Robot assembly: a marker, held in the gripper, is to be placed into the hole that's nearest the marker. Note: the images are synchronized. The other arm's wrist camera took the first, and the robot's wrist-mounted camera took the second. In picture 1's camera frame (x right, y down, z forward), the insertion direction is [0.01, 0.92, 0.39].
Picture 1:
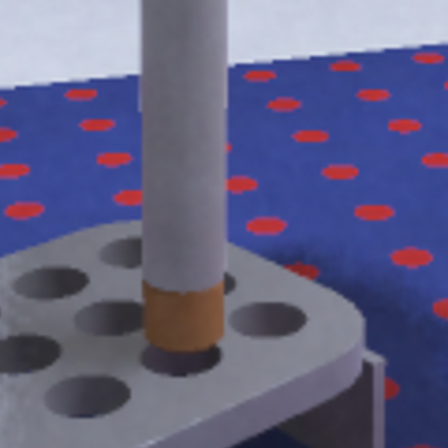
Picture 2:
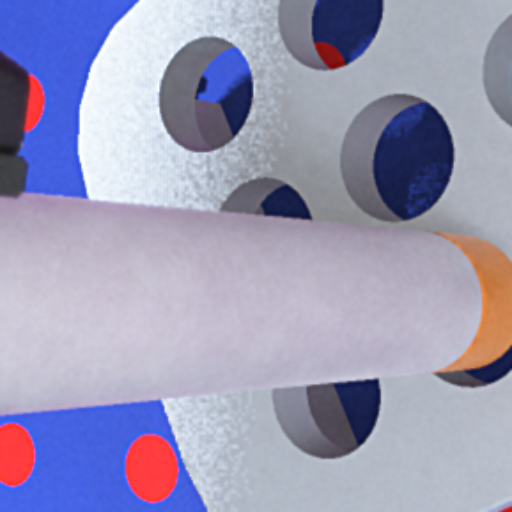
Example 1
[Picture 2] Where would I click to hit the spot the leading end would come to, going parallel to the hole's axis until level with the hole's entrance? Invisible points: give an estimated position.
[475, 302]
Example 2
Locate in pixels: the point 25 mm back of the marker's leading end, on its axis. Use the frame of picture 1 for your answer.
[183, 203]
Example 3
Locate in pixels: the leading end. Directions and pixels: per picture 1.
[183, 336]
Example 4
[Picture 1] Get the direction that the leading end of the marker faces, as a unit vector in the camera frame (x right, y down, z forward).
[-0.03, 0.92, 0.39]
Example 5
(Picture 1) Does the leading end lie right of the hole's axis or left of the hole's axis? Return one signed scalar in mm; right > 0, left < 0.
1
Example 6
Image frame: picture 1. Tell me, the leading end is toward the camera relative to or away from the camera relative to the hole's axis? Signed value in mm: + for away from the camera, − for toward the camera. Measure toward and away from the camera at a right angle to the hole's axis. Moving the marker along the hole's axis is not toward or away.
2
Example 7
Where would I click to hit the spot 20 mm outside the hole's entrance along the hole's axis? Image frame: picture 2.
[376, 320]
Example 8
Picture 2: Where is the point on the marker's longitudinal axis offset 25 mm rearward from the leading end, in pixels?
[353, 301]
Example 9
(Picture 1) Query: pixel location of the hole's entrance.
[181, 356]
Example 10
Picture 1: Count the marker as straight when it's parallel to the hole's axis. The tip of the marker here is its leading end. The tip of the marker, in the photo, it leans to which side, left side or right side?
left
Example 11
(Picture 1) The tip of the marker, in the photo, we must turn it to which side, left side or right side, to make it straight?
right
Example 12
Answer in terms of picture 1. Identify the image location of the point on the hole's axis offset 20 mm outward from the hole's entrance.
[176, 250]
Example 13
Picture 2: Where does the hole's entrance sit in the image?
[468, 319]
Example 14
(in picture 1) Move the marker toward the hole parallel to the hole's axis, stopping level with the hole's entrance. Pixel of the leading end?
[184, 350]
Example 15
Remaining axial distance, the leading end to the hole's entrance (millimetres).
3 mm
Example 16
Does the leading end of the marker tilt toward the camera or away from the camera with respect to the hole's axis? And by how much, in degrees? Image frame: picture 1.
0.2° toward
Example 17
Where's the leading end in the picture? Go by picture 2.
[465, 301]
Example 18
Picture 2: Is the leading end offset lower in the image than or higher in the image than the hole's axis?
Higher
